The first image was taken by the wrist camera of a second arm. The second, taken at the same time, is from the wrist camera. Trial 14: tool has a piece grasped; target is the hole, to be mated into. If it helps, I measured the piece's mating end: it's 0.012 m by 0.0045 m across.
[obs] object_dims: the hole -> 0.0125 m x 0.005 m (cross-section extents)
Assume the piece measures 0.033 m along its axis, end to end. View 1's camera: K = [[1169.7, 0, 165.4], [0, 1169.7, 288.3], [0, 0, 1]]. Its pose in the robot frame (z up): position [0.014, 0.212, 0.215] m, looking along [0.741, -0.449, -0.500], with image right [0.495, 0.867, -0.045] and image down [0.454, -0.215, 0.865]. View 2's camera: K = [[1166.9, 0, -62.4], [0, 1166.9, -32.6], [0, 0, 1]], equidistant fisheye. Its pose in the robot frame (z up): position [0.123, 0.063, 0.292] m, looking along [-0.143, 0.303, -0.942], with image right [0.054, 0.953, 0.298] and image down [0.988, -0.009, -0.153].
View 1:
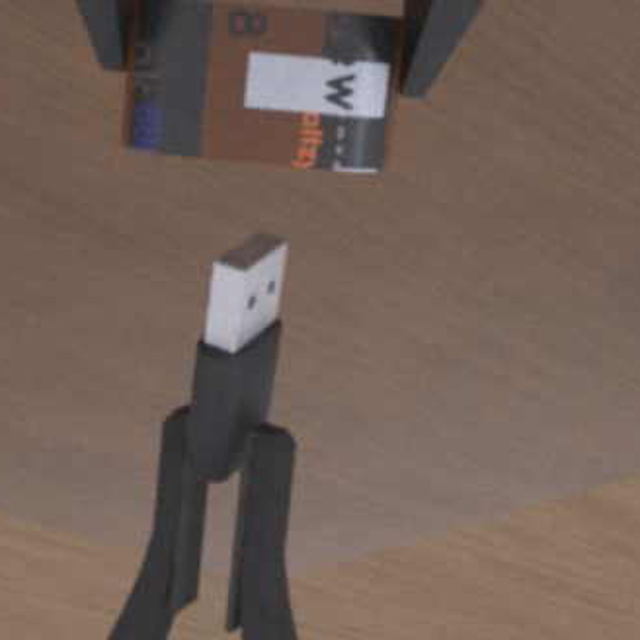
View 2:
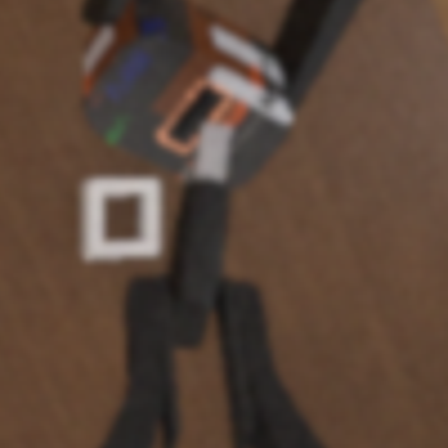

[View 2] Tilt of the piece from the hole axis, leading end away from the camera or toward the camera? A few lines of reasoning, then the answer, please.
If it were straight, the piece would be seen about 36° from end-on
It's seen about 47° from end-on
Its rear end leans 47 - 36 = 11° away from the camera, so its leading end points toward the camera
Answer: toward
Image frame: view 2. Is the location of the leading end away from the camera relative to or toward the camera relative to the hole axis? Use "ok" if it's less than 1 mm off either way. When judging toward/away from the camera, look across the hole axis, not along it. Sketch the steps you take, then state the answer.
View 2: leading end at (210, 149), hole at (195, 116)
View 1: leading end at (251, 249), hole at (259, 154)
Let g be the gap along the axis, d the offset away from view 2's camera, and s the offset to the right in view 2
s ≈ 1.7 mm
In view 2 it looks 5.4 mm out along the axis: 0.56 g + 0.83 d - 0.01 s = 5.4
In view 1 it looks 12.1 mm out along the axis: 0.99 g - 0.08 d + 0.07 s = 12.1
Solving: g = 12.0 mm, d = -1.6 mm
Answer: toward
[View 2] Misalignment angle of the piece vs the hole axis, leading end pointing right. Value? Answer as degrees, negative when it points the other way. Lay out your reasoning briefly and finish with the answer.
Leading end at (210, 149)
30 mm back along its center line: (188, 307)
If it were straight, that would be at (228, 278)
The difference has a component of 43.1 px left
At about 7.37 px/mm, that's 43.1 / 7.37 = 5.8 mm
Its rear end leans asin(5.8 / 30) = 11° that way, so its leading end points right
Answer: 11
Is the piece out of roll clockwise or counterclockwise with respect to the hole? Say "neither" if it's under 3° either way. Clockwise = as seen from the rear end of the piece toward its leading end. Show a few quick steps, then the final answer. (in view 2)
Across its leading end, its midline runs from (196, 147) to (224, 151)
Matched to the hole, that would run from (198, 143) to (222, 155)
So it's rolled about 27° counterclockwise
Answer: counterclockwise
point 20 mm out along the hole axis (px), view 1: (243, 306)
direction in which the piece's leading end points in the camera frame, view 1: [0.08, -0.88, -0.47]
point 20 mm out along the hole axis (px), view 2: (204, 190)
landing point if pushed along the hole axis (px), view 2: (204, 106)
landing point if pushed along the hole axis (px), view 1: (261, 156)
